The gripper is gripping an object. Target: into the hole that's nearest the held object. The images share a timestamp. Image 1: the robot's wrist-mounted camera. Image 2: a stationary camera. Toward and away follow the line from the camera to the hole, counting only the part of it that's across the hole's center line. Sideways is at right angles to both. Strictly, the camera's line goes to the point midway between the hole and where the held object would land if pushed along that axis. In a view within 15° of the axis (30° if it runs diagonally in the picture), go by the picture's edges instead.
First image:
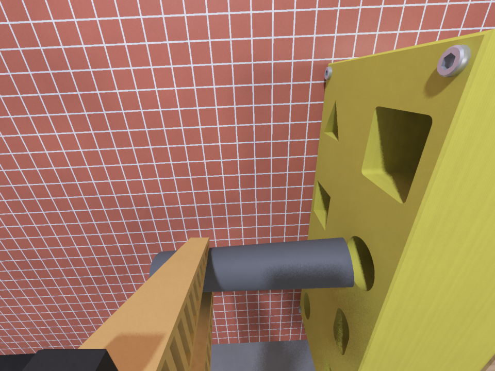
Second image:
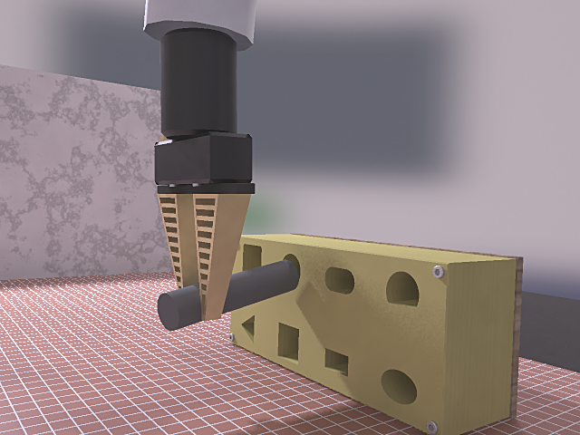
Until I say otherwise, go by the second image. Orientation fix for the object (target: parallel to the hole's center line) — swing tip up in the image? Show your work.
Tip at (287, 275)
50 mm back along its center line: (235, 291)
If it were straight, that would be at (227, 279)
The difference has a component of 12.7 px down in the image
At about 1.5 px/mm, that's 12.7 / 1.5 = 8.5 mm
Its back end leans asin(8.5 / 50) = 10° that way, so its tip points up in the image
=> No
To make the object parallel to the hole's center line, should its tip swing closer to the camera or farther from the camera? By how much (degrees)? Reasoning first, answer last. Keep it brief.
If it were straight, the object would be seen about 55° from end-on
It's seen about 47° from end-on
Its back end leans 55 - 47 = 8° closer to the camera, so its tip points farther from the camera
=> 8 degrees closer
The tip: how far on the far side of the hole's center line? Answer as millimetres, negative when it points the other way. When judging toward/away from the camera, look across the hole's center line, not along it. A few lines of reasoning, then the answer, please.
The second image: tip at (287, 275), hole at (290, 270)
The first image: tip at (346, 261), hole at (359, 262)
Let g be the gap along the axis, d the offset away from the second image's camera, and s the offset downward in the second image
s ≈ 3.4 mm
In the second image it looks 2.4 mm out along the axis: 0.81 g + 0.58 d = 2.4
In the first image it looks 5.3 mm out along the axis: 0.9 g - 0.27 d + 0.35 s = 5.3
Solving: g = 4.1 mm, d = -1.6 mm
=> -1.6
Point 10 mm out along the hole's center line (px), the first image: (338, 263)
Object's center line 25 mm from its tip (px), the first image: (295, 264)
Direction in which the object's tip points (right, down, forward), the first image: [0.97, -0.13, -0.20]
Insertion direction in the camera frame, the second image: [0.81, 0.01, 0.58]
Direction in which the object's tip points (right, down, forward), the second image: [0.69, -0.14, 0.71]
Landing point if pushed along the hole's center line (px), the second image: (292, 275)
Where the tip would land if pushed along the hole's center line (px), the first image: (355, 260)
